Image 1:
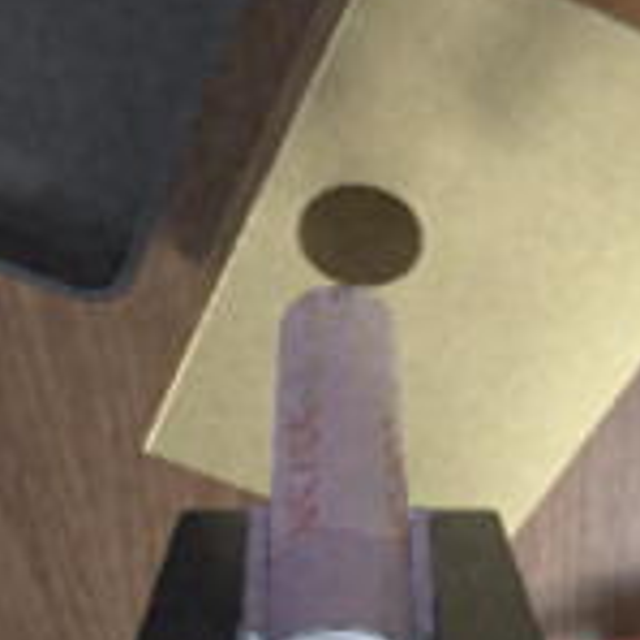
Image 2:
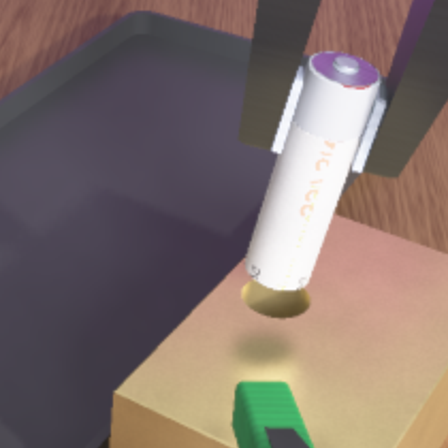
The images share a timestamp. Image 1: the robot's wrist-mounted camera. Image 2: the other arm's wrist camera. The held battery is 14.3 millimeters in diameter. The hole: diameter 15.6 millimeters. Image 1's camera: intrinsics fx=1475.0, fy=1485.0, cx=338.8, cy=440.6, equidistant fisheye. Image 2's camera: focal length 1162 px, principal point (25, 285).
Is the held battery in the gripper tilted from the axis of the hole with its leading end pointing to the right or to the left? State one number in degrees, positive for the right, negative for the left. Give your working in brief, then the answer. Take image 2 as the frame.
Leading end at (276, 270)
50 mm back along its center line: (345, 68)
If it were straight, that would be at (312, 62)
The difference has a component of 32.6 px to the right
At about 5.34 px/mm, that's 32.6 / 5.34 = 6.1 mm
Its rear end leans asin(6.1 / 50) = 7° that way, so its leading end points to the left
Answer: -7
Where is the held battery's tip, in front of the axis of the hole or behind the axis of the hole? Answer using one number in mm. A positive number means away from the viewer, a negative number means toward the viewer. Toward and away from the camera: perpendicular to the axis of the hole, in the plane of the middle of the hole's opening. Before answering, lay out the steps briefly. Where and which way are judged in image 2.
Image 2: leading end at (276, 270), hole at (276, 297)
Image 1: leading end at (339, 330), hole at (359, 236)
Let g be the gap along the axis, d the offset away from image 2's camera, and s the offset to the right in image 2
s ≈ -0.9 mm
In image 2 it looks 5.7 mm out along the axis: 0.8 g + 0.6 d = 5.7
In image 1 it looks 11.2 mm out along the axis: 0.59 g - 0.8 d - 0.09 s = 11.2
Solving: g = 11.3 mm, d = -5.6 mm
Answer: -5.6
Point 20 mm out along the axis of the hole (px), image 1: (339, 342)
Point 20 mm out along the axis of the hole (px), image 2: (288, 224)
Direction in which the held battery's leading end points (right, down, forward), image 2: [-0.13, 0.77, 0.63]
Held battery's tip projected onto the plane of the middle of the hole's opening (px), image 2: (269, 311)
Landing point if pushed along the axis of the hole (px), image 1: (350, 272)
